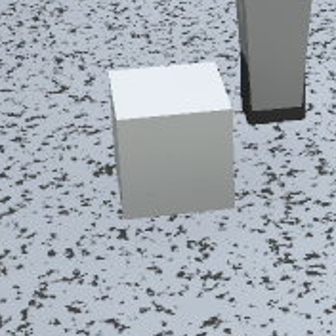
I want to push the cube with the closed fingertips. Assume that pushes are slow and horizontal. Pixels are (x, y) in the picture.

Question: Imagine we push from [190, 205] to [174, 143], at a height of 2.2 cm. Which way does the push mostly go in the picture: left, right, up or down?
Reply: up

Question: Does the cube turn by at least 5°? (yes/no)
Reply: no
